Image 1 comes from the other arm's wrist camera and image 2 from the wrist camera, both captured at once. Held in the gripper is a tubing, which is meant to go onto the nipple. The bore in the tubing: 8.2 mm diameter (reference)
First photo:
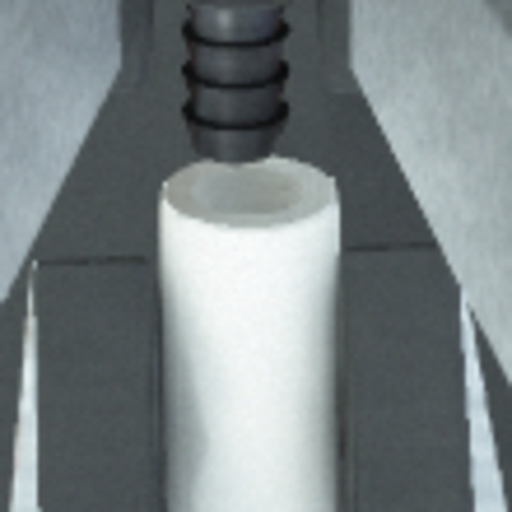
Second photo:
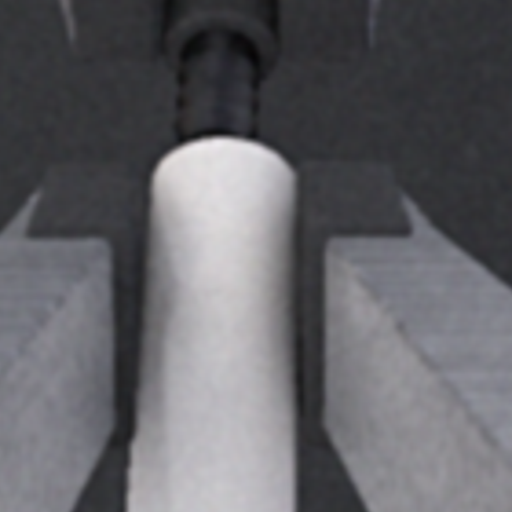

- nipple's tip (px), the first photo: (235, 146)
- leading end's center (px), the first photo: (249, 190)
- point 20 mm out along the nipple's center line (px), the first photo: (236, 392)
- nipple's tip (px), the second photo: (215, 151)
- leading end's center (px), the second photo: (224, 188)
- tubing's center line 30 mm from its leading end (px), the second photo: (212, 457)
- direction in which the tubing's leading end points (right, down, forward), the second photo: [0.06, -0.76, 0.65]
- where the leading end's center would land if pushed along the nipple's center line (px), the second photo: (226, 157)
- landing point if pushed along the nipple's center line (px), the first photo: (249, 142)
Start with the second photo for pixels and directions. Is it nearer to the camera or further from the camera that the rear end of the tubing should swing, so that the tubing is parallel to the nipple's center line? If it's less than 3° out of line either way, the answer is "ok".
ok
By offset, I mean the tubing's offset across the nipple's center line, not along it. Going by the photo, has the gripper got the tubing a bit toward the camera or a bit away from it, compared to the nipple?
A bit away from the camera, 0.8 mm.
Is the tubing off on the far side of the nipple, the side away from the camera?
Yes
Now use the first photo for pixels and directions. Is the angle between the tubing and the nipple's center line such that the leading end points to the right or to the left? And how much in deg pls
0°
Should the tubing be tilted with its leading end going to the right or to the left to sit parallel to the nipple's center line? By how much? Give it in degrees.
0°
